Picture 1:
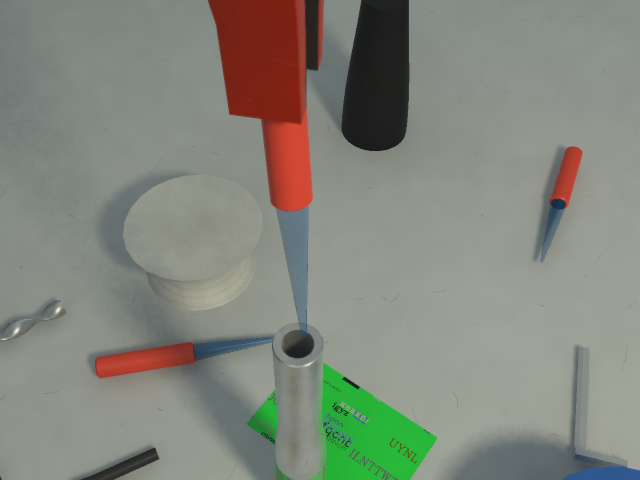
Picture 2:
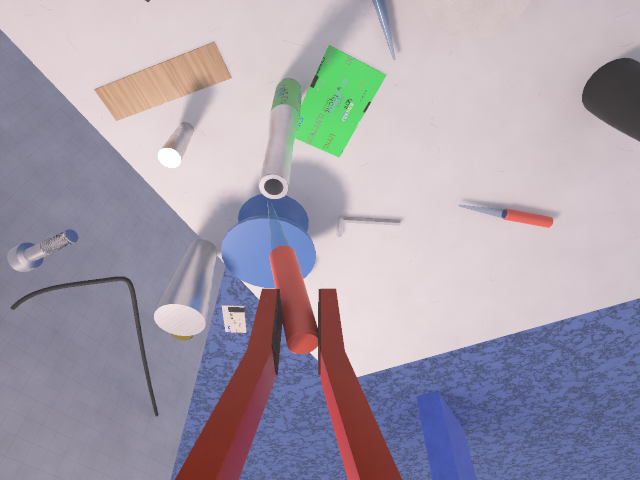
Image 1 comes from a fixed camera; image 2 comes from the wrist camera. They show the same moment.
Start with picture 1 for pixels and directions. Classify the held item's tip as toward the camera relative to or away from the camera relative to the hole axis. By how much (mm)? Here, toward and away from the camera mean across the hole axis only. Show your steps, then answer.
Picture 1: tip at (303, 333), hole at (297, 343)
Picture 2: tip at (268, 201), hole at (273, 187)
Let g be the gap along the axis, d the offset away from picture 1's camera, and s the offset to the right in picture 1
s ≈ 2.1 mm
In picture 1 it looks 3.3 mm out along the axis: 0.51 g + 0.86 d - 0.01 s = 3.3
In picture 2 it looks 8.3 mm out along the axis: 0.55 g - 0.35 d + 0.76 s = 8.3
Solving: g = 10.6 mm, d = -2.4 mm
Answer: toward, 2.4 mm

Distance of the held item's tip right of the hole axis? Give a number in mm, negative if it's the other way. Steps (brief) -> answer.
Tip at (303, 333), hole at (297, 343)
Gap along the axis ≈ 10.6 mm
Pushed straight in, it lands at (304, 350)
Its miss has a component of 6.2 px right
Scale that way ≈ 2.96 px/mm
Offset = 6.2 / 2.96 = 2.1 mm
Answer: 2.1

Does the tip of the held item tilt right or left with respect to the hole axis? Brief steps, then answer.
Tip at (303, 333)
50 mm back along its center line: (292, 207)
If it were straight, that would be at (302, 236)
The difference has a component of 9.6 px left
At about 3.6 px/mm, that's 9.6 / 3.6 = 2.7 mm
Its rear end leans asin(2.7 / 50) = 3° that way, so its tip points right
Answer: right

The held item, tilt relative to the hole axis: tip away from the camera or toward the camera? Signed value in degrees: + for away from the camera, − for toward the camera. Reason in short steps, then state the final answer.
Tip at (303, 333)
50 mm back along its center line: (292, 207)
If it were straight, that would be at (302, 236)
The difference has a component of 32.6 px away from the camera
At about 2.74 px/mm, that's 32.6 / 2.74 = 11.9 mm
Its rear end leans asin(11.9 / 50) = 14° that way, so its tip points toward the camera
Answer: -14

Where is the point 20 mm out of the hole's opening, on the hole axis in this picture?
(296, 311)

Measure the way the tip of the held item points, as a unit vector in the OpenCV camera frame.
[0.05, 0.79, 0.61]

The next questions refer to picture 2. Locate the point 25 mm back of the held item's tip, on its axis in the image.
(274, 224)

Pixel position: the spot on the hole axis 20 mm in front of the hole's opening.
(270, 207)

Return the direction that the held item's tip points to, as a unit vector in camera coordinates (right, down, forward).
[-0.22, -0.55, 0.81]

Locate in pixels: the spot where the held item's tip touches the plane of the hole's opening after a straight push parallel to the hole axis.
(270, 190)

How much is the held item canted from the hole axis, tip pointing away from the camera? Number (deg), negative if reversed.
9

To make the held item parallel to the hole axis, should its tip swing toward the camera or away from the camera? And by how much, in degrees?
toward, 9°
